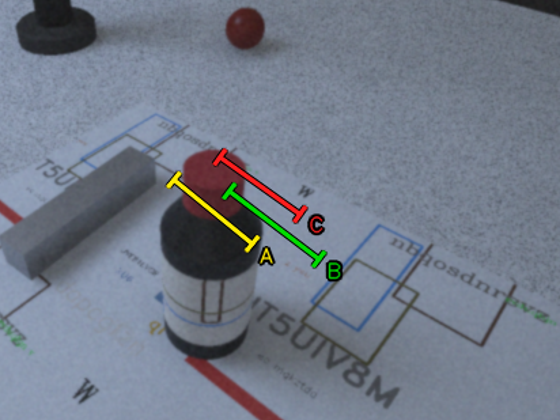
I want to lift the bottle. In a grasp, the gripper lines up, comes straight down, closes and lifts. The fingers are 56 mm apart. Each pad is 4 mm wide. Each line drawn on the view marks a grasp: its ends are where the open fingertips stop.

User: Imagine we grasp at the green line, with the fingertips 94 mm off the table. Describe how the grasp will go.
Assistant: A finger hits the bottle on the way in.
